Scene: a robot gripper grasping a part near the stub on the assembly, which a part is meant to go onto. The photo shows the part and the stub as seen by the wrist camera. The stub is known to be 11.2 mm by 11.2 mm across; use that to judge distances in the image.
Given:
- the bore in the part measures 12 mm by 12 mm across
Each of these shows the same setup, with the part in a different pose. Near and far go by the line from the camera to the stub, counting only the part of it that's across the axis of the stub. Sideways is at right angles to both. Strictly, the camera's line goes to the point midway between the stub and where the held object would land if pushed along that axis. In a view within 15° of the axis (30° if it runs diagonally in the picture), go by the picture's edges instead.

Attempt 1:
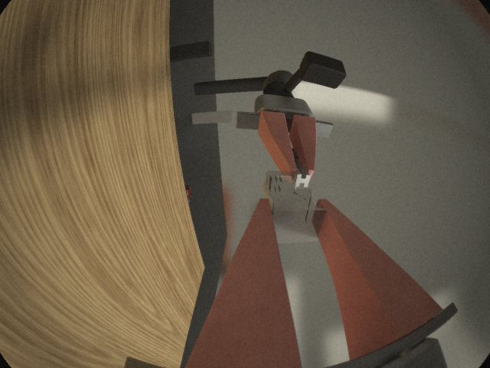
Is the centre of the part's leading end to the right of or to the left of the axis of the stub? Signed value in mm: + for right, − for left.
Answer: -19.6
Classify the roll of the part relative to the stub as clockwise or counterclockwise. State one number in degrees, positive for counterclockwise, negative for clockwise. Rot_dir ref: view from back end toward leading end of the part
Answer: 2
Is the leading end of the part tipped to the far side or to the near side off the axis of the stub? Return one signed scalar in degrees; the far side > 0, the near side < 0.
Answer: 1
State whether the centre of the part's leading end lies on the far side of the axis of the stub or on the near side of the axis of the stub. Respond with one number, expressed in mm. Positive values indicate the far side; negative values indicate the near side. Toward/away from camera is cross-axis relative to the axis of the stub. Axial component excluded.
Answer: -11.4
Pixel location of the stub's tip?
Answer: [302, 180]
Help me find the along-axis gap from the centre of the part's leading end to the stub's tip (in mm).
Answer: 2.0 mm

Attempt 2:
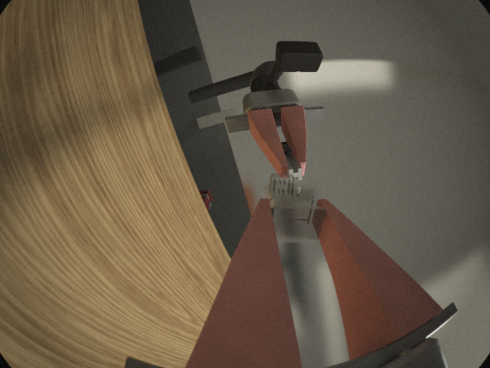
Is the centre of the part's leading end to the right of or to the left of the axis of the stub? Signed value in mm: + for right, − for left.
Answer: -14.3
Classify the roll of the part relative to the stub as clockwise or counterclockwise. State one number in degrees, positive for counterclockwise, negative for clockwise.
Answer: -10
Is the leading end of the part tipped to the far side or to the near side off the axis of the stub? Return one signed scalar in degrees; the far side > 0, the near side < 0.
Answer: 7
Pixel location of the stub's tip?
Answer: [295, 174]
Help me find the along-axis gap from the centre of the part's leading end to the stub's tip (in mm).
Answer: 5.5 mm

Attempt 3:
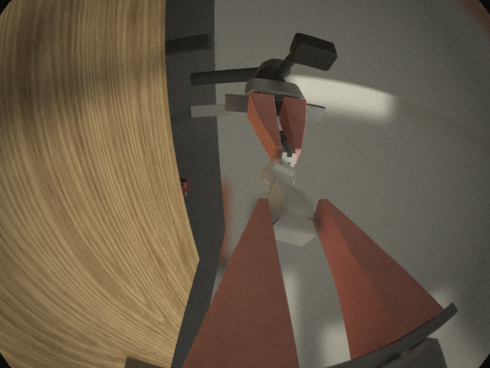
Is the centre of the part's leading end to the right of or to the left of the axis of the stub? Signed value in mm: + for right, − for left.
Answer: -11.8
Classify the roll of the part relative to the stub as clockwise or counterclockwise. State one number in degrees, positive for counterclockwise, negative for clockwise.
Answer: -25
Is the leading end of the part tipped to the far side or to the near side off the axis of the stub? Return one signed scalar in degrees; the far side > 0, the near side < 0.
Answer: -10
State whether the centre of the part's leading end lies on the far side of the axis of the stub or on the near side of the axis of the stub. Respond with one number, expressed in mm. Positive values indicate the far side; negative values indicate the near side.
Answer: 1.5
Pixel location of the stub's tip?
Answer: [288, 159]
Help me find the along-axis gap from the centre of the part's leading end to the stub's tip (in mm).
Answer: 4.1 mm

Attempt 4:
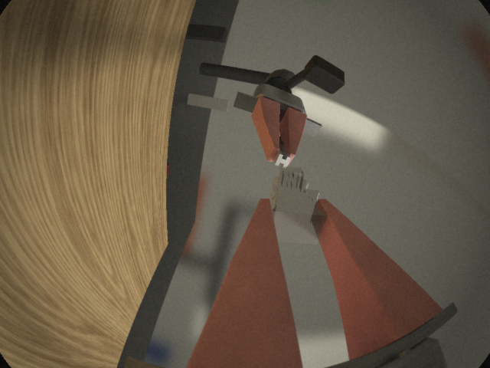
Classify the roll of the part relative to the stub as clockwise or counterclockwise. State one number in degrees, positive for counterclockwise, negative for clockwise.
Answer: 17
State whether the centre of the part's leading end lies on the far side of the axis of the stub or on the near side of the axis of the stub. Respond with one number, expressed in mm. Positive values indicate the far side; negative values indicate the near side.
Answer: 3.3
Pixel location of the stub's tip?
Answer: [282, 161]
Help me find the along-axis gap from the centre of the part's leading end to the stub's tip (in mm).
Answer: 24.9 mm

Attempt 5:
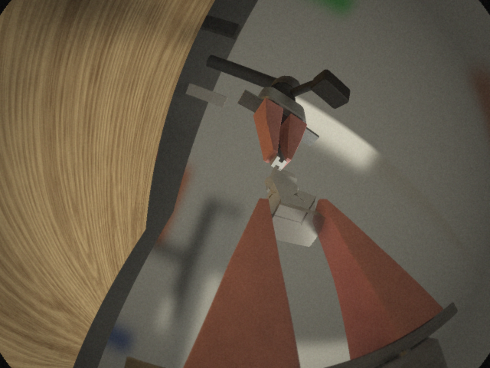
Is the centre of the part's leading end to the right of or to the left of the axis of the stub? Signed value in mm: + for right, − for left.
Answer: -4.0
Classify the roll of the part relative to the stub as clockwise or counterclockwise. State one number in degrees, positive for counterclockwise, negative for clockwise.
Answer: 10
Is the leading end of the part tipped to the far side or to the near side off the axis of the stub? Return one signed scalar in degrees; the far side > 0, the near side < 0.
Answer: 3
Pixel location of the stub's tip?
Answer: [279, 163]
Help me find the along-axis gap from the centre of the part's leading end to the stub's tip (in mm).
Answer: 29.2 mm
